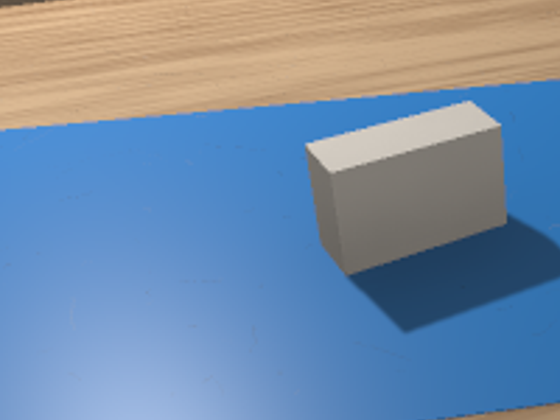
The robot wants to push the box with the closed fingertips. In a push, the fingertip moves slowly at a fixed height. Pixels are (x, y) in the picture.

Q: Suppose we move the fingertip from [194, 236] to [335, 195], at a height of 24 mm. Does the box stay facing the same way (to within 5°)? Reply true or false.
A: true
